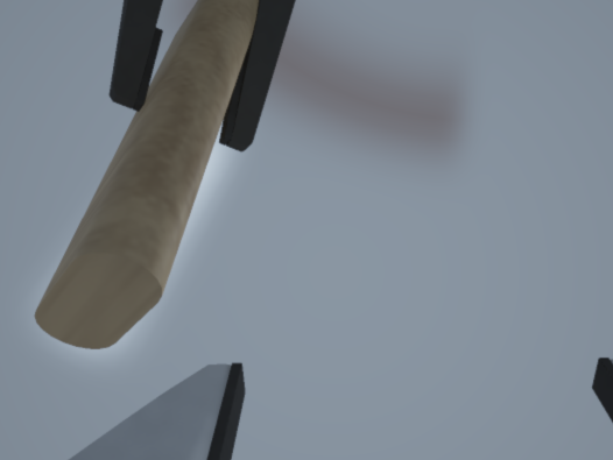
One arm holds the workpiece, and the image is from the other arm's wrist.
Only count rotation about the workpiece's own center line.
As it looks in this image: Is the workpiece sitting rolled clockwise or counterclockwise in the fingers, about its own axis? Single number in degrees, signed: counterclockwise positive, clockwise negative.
-7

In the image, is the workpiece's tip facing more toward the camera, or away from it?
Toward
